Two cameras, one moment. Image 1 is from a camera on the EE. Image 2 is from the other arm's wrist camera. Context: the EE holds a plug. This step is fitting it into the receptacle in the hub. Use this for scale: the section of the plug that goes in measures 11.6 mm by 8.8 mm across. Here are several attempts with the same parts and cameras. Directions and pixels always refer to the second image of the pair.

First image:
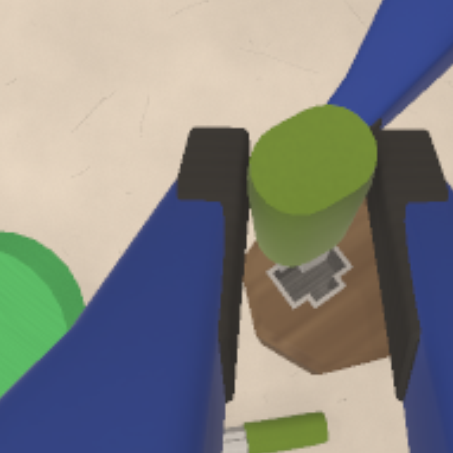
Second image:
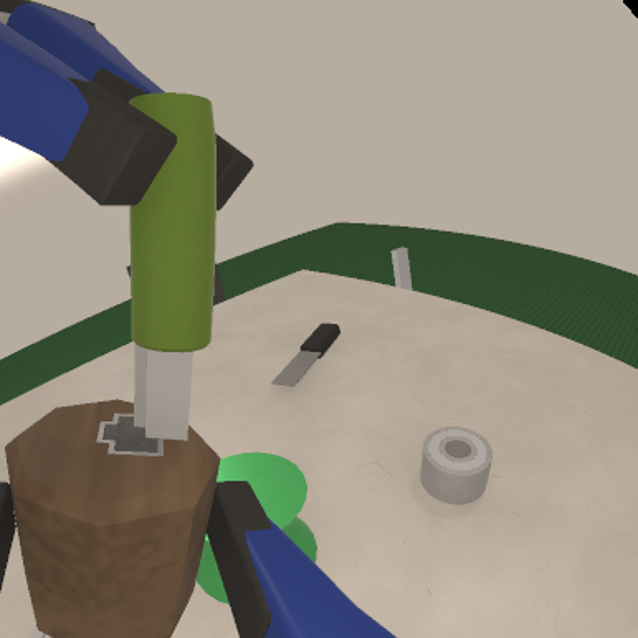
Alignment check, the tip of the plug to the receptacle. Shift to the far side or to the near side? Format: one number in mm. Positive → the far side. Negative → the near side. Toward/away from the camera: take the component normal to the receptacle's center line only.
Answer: 1

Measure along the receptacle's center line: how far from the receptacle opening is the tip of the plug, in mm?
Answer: 3 mm

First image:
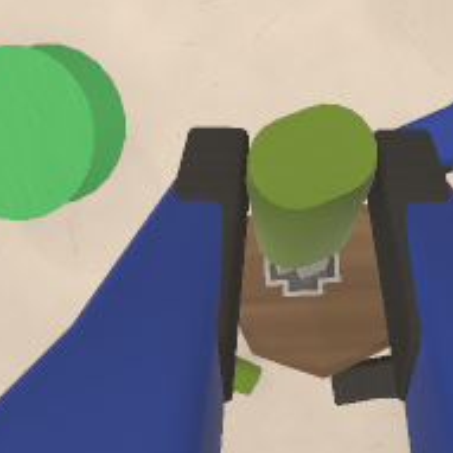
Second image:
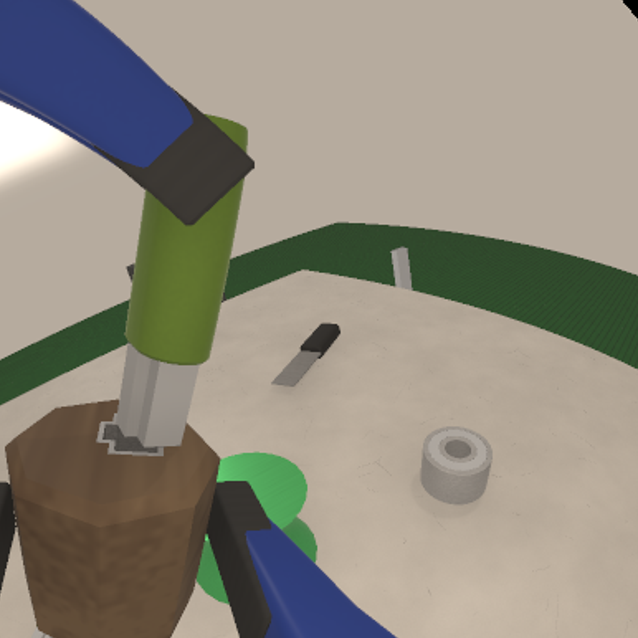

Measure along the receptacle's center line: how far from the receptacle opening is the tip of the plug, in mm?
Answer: 1 mm

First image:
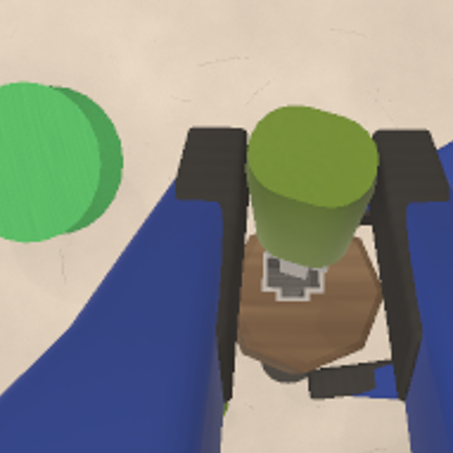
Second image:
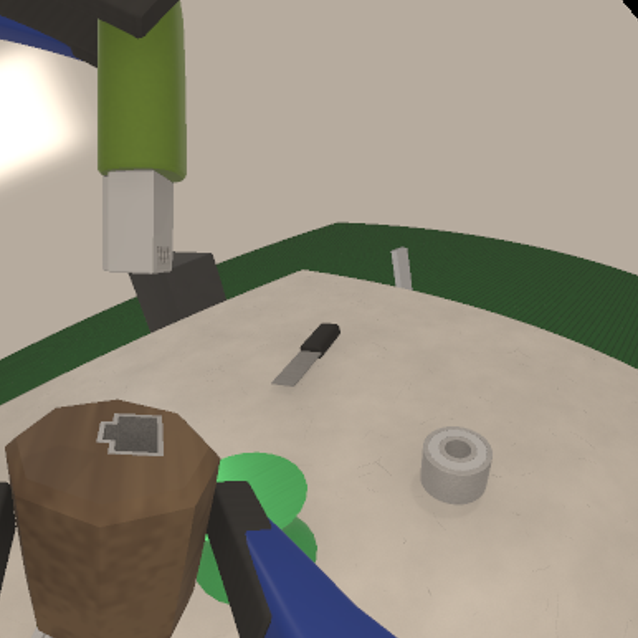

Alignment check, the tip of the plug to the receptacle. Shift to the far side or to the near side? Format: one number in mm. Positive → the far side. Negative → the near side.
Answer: -2

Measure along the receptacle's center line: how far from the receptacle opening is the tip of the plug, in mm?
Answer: 28 mm

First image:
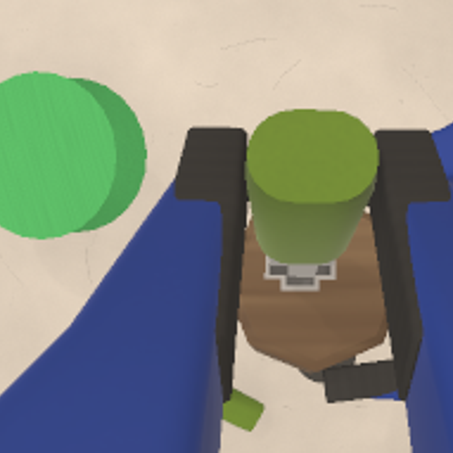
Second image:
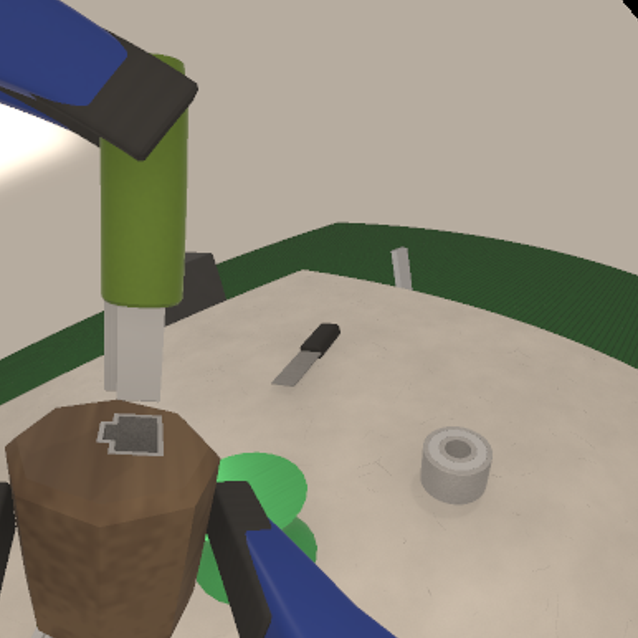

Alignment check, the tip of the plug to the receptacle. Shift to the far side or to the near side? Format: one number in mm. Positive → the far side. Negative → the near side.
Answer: 0

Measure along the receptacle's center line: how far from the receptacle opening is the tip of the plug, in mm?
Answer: 9 mm
